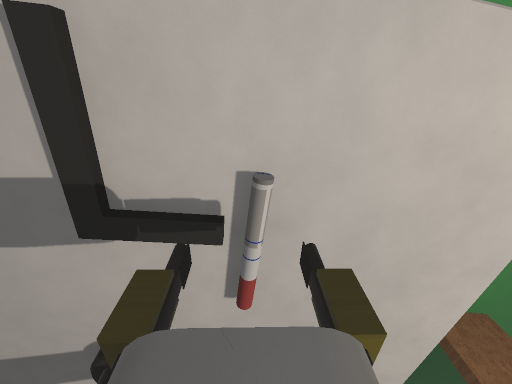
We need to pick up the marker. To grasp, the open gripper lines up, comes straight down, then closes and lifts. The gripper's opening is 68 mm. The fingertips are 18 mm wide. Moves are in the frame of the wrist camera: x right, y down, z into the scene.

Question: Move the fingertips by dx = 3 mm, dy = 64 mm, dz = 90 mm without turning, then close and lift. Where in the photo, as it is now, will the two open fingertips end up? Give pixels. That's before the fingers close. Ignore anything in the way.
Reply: (219, 292) and (286, 291)

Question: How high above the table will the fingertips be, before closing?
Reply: 4 mm

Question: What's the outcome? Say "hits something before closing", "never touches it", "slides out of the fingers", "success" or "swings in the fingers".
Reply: success

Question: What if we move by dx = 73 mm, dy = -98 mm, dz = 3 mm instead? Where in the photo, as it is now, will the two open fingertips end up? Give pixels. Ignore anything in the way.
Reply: (309, 93) and (415, 96)

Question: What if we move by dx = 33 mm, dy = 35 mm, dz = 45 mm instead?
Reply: (247, 280) and (330, 280)

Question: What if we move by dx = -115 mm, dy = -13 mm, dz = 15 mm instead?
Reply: (27, 227) and (130, 227)

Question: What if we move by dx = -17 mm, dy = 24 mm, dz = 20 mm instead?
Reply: (175, 278) and (272, 278)
